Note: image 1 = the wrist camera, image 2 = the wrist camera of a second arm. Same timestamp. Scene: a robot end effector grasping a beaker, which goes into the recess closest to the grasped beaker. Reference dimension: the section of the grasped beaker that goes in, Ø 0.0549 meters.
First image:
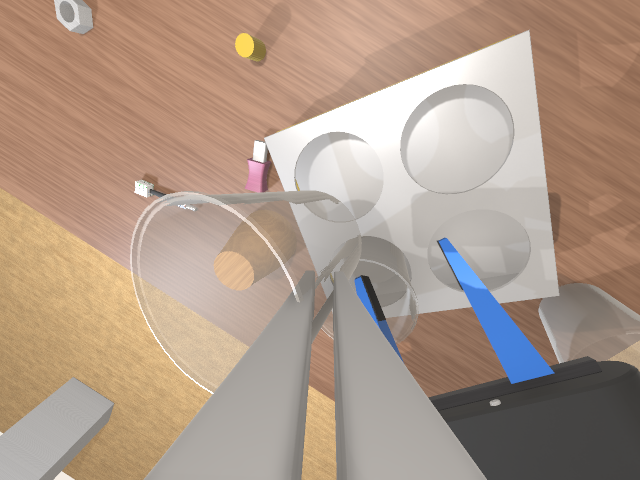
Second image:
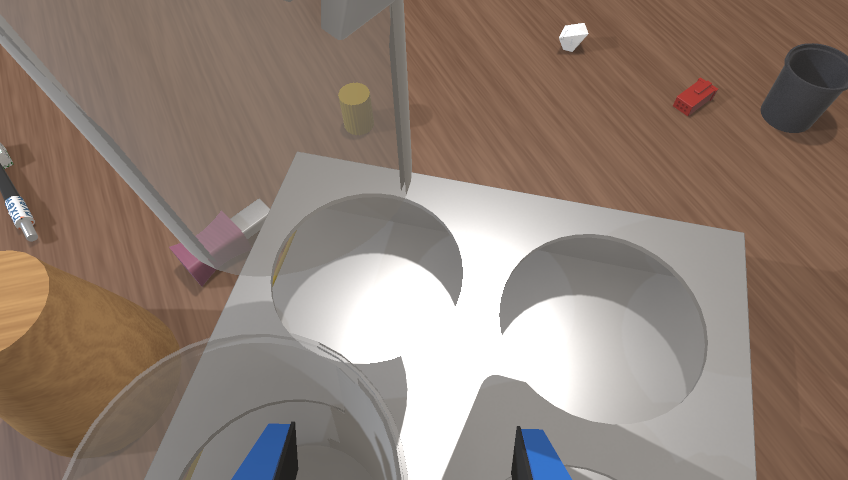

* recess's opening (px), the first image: [337, 179]
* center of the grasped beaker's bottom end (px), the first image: [314, 240]
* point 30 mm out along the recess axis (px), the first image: [328, 189]
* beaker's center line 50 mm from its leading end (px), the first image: [258, 274]
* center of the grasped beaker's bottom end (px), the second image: [294, 183]
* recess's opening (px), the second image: [367, 271]
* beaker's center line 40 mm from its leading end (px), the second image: [227, 18]
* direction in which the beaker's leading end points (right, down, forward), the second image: [0.14, 0.67, 0.73]
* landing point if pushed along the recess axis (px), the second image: [340, 313]
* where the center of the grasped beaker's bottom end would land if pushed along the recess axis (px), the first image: [339, 203]

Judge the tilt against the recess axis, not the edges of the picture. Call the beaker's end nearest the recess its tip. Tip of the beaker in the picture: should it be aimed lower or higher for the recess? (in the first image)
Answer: higher

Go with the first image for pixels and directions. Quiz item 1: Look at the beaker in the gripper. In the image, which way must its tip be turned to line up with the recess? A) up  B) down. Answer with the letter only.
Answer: A

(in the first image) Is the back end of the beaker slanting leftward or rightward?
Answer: It slants leftward.

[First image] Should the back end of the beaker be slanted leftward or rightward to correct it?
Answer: It should be slanted rightward.

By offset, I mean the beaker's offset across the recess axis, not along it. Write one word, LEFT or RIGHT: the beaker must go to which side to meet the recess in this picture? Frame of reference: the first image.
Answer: LEFT

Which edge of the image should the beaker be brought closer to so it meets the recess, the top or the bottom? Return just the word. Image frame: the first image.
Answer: top

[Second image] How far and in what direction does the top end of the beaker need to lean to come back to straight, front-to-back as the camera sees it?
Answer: 12° toward the camera

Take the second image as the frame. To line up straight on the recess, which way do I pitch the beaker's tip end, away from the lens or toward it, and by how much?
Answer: Away from the lens, 12°
